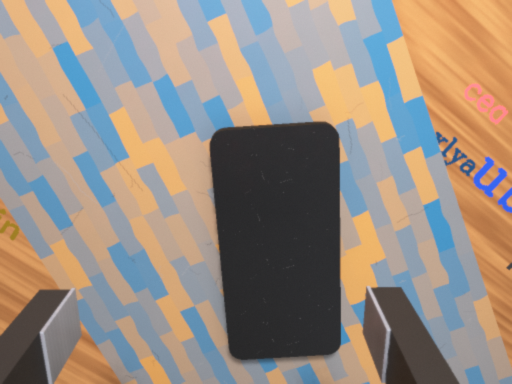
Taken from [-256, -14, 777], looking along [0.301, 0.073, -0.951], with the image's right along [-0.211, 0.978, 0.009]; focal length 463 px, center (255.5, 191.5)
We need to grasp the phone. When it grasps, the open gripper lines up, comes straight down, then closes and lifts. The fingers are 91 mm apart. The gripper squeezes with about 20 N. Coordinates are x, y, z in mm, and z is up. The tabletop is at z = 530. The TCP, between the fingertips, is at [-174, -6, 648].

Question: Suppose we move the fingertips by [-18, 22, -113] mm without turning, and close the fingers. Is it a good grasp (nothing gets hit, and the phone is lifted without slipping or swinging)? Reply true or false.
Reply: true

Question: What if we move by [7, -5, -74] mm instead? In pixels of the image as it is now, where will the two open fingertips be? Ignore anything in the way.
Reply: [121, 236] and [313, 235]
